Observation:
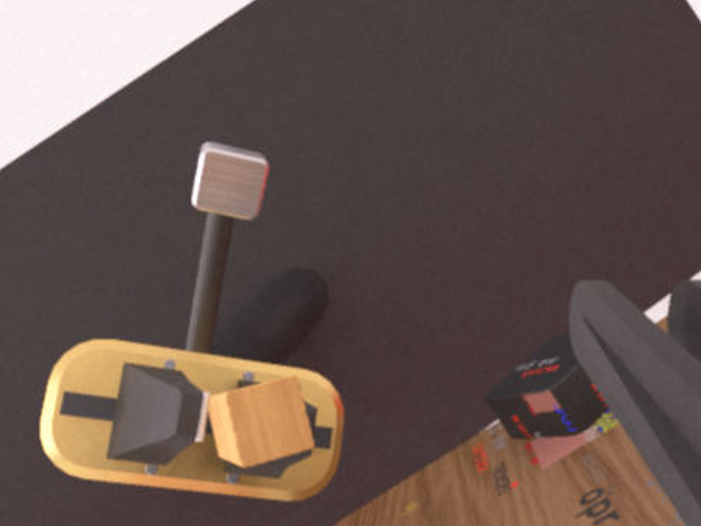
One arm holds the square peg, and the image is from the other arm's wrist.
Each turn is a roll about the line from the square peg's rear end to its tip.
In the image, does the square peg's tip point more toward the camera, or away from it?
toward

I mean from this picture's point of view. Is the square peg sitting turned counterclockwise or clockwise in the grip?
counterclockwise

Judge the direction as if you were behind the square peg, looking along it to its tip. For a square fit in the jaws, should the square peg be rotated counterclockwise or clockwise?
counterclockwise

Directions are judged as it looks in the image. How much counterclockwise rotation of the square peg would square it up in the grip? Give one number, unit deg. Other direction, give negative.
-22
